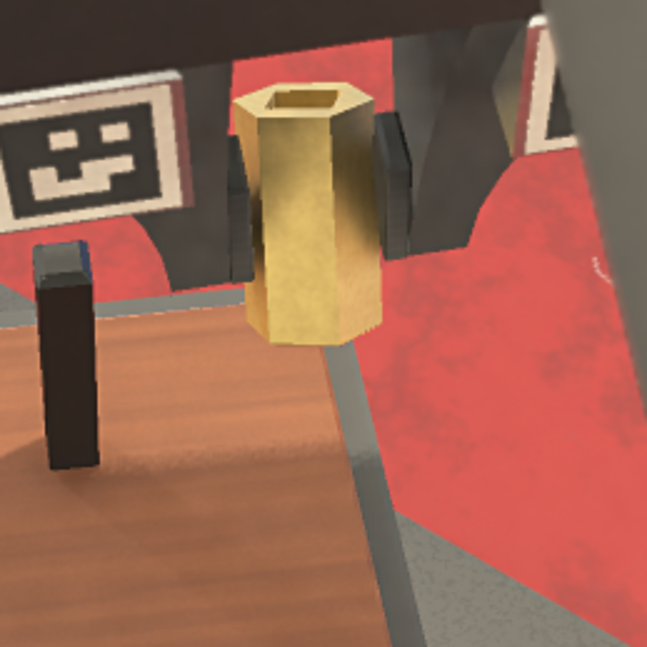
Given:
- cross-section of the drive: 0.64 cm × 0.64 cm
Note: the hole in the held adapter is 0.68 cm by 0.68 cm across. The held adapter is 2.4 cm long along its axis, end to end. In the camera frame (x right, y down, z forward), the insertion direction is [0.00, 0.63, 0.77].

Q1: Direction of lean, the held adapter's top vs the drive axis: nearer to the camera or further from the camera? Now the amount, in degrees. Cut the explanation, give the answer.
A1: Further, 31°
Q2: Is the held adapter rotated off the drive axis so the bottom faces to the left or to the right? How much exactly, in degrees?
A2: Right, 5°
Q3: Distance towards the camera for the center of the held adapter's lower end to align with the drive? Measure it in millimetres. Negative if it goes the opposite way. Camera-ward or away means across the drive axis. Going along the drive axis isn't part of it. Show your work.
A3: Bottom at [313, 324], drive at [61, 258]
Gap along the axis ≈ 8.4 mm
Pushed straight on, it lands at [308, 372]
Its miss has a component of 108.9 px nearer to the camera
Scale that way ≈ 7.25 px/mm
Offset = 108.9 / 7.25 = 15.0 mm
So: -15.0
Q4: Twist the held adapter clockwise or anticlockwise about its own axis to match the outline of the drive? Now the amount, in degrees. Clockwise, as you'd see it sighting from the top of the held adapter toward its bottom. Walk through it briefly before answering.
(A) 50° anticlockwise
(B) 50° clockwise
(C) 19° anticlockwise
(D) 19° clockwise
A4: Across its bottom, its midline runs from [250, 322] to [378, 325]
Matched to the drive, that would run from [250, 331] to [377, 317]
So it's rolled about 19° clockwise
So: C
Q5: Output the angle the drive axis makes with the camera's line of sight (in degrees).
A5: 39°
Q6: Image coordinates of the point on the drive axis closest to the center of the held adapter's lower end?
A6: [59, 208]
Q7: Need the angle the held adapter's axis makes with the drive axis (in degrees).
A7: 31°
